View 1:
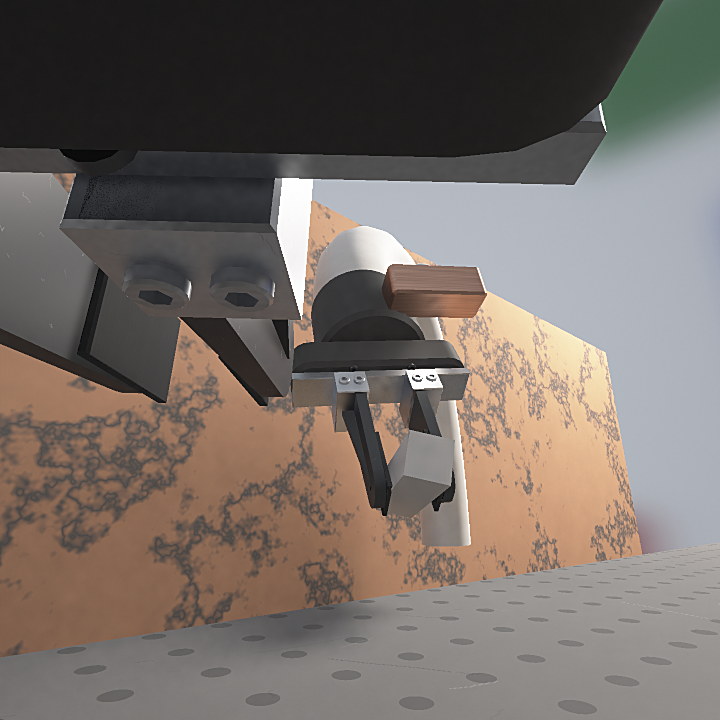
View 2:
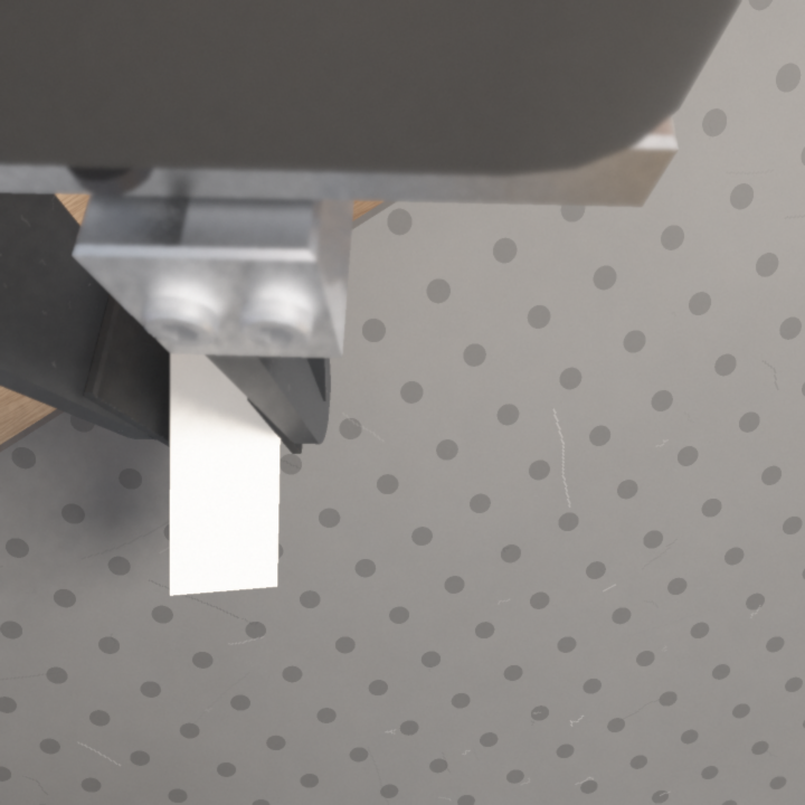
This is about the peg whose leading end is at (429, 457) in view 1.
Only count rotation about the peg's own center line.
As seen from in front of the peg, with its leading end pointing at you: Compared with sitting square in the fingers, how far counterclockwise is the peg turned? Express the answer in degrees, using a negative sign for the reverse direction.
-17
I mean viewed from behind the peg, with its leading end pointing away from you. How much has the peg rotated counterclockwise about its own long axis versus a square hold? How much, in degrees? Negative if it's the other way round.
17
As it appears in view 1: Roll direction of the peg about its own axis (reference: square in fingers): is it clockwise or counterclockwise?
Clockwise
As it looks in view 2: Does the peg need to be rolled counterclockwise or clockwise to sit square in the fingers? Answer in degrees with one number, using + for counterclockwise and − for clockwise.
-17
